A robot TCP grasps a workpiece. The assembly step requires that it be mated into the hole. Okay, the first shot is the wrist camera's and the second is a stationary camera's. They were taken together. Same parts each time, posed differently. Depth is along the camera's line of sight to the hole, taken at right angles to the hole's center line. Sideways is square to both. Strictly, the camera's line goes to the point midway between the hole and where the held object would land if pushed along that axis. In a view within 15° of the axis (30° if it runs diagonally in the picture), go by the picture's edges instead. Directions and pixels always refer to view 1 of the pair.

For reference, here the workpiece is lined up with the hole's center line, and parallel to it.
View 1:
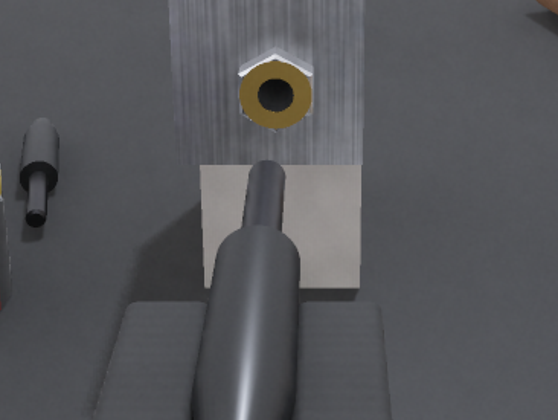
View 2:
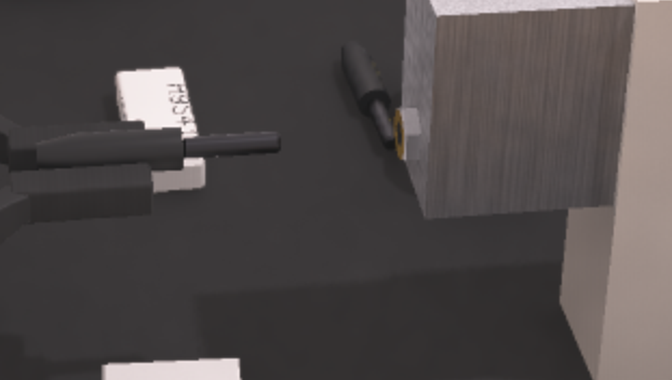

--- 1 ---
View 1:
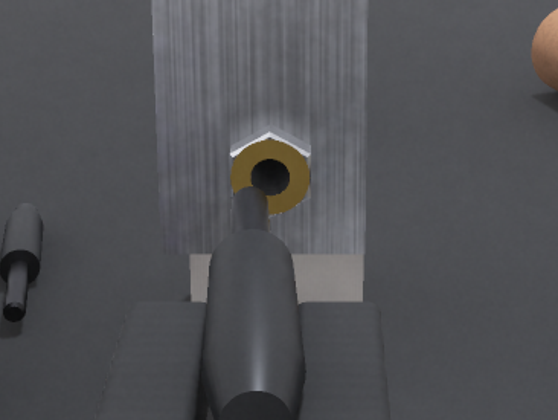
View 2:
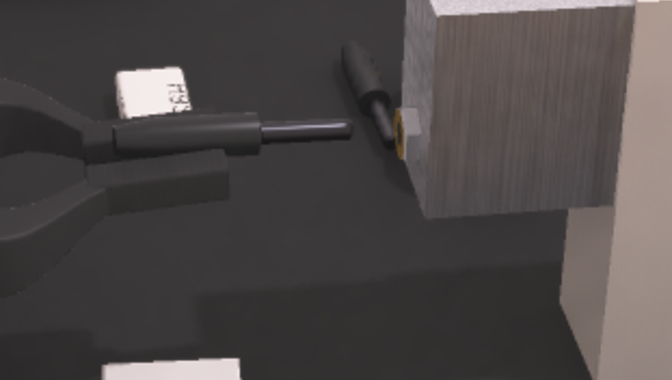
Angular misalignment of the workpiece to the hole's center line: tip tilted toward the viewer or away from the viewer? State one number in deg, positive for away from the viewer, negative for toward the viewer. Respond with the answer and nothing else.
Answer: 4
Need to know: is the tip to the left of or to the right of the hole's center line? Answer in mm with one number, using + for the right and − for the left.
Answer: -1.9
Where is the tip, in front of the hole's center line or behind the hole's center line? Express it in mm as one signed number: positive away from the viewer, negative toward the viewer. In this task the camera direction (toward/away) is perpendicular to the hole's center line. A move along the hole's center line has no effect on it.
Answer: -0.4
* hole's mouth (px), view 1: [270, 177]
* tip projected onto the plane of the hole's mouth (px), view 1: [254, 172]
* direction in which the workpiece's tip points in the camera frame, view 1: [-0.07, -0.17, 0.98]

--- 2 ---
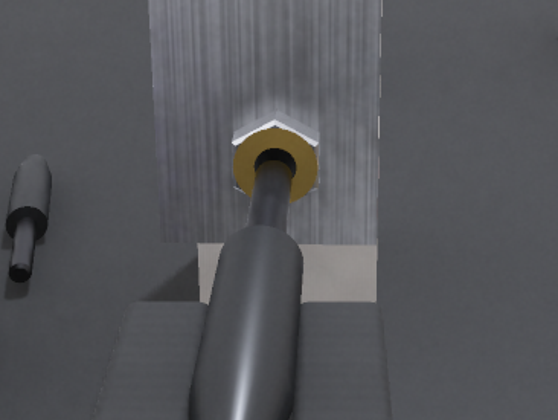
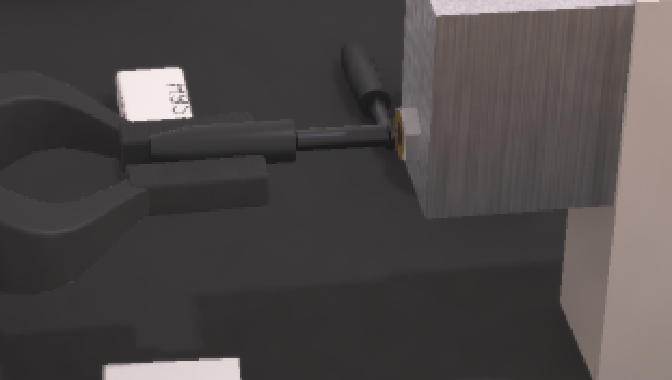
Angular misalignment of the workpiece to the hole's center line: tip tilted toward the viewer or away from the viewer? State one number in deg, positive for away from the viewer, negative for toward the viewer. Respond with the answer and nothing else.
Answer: 0
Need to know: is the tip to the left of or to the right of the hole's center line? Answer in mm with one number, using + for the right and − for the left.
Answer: 0.0
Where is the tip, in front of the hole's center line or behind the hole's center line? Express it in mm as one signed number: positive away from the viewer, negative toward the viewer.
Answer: 0.0
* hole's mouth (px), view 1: [275, 167]
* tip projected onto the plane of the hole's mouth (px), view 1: [275, 166]
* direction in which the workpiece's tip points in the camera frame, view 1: [0.02, -0.31, 0.95]

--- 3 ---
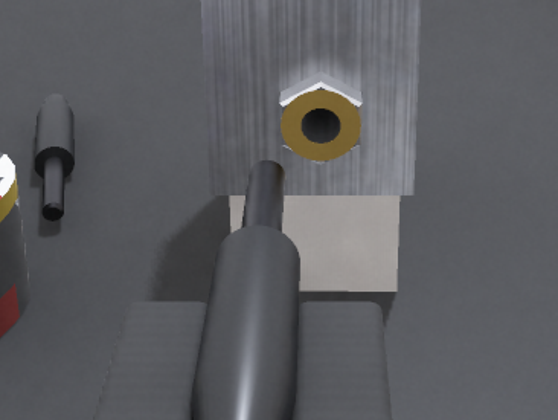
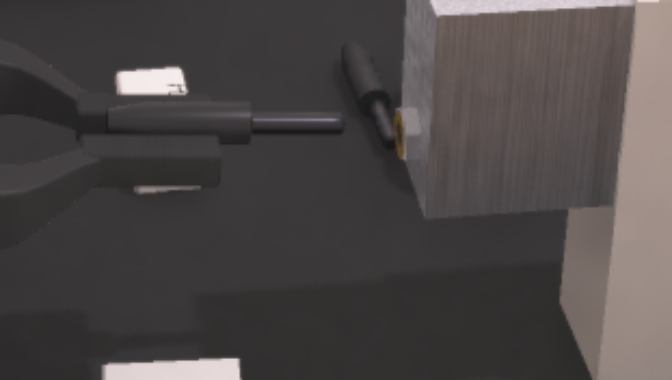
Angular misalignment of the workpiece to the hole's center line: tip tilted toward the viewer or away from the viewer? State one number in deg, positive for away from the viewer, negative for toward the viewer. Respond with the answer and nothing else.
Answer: 5
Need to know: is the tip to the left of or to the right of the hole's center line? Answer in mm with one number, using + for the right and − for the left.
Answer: -5.7
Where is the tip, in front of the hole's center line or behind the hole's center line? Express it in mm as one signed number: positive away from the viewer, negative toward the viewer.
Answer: 1.0
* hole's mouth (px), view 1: [320, 125]
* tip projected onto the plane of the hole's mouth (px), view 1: [271, 131]
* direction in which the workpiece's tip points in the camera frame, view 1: [0.00, -0.31, 0.95]

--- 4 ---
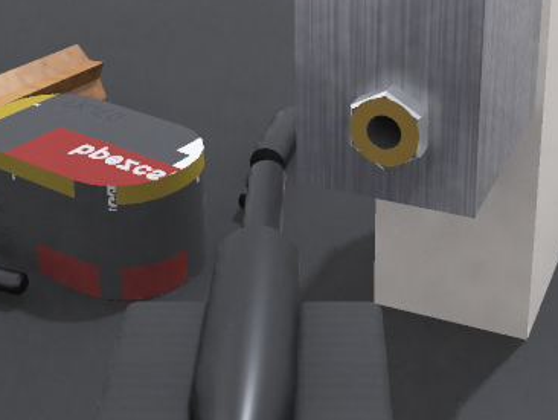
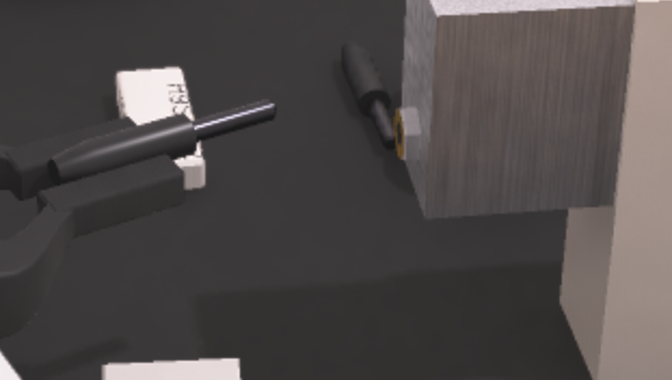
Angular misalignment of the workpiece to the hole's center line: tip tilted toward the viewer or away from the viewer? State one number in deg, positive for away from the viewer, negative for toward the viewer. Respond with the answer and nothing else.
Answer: 15
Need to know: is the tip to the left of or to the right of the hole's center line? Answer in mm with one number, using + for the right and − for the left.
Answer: -6.5
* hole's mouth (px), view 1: [384, 132]
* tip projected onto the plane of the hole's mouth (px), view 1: [346, 96]
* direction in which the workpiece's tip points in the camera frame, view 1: [0.00, -0.31, 0.95]

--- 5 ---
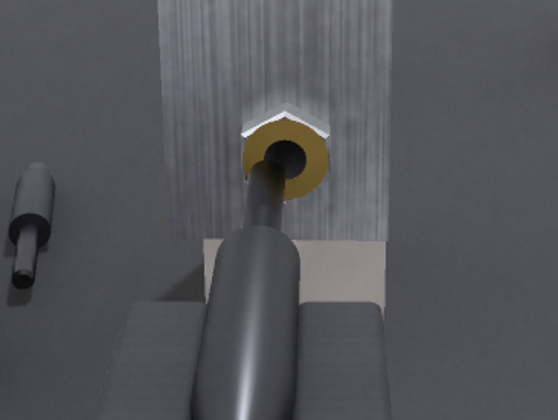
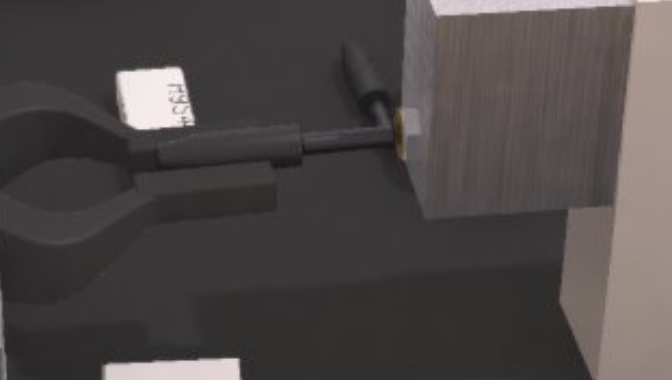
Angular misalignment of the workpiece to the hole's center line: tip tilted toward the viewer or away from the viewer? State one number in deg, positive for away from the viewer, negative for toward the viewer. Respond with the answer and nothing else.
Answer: -1
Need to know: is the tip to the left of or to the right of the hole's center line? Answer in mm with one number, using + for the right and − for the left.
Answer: -1.7
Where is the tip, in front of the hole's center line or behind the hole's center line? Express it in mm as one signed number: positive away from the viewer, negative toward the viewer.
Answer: 1.8
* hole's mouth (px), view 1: [285, 159]
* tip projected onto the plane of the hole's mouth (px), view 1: [267, 172]
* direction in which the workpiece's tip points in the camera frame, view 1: [0.00, -0.31, 0.95]
